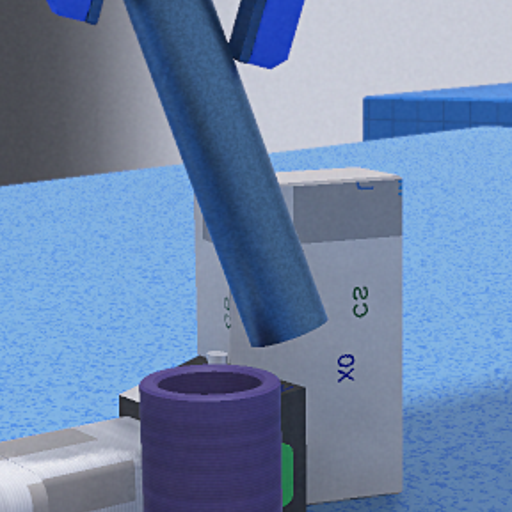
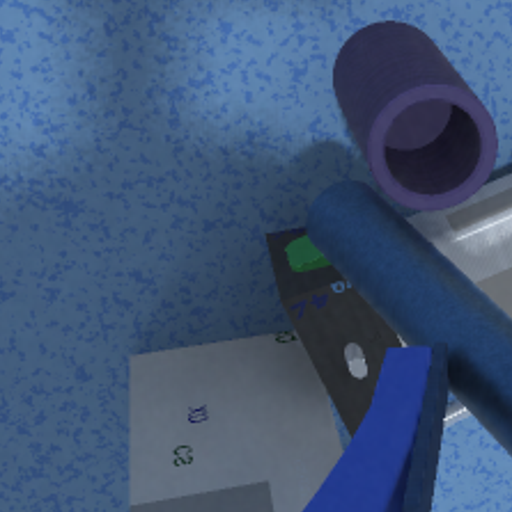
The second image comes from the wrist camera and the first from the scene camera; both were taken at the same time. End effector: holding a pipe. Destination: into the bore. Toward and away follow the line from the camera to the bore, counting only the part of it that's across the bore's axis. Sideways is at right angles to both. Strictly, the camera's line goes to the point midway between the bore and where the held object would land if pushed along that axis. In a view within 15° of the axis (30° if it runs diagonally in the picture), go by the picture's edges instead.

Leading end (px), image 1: (289, 331)
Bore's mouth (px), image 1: (209, 380)
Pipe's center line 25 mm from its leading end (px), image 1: (232, 175)
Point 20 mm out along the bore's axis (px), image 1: (206, 242)
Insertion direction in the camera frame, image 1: [0.04, 0.98, 0.19]
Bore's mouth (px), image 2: (434, 150)
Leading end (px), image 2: (343, 217)
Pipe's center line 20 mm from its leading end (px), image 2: (407, 281)
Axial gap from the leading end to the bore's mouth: 4 mm
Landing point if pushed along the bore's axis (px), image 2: (339, 206)
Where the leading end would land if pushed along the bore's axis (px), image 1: (289, 359)
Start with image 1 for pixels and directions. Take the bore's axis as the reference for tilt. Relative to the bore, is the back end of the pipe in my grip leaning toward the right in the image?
No
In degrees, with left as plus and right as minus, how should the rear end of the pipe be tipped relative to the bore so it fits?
-19°
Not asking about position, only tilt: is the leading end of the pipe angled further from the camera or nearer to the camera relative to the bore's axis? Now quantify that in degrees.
Nearer, 1°
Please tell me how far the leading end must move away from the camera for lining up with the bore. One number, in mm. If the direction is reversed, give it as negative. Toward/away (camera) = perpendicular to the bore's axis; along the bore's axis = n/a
-12
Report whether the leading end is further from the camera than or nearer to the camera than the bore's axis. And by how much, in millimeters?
Further, 12 mm
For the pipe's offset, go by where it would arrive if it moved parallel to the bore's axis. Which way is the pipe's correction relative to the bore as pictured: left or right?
Left
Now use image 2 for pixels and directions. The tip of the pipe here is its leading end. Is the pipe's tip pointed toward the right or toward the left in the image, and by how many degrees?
Toward the left, 13°
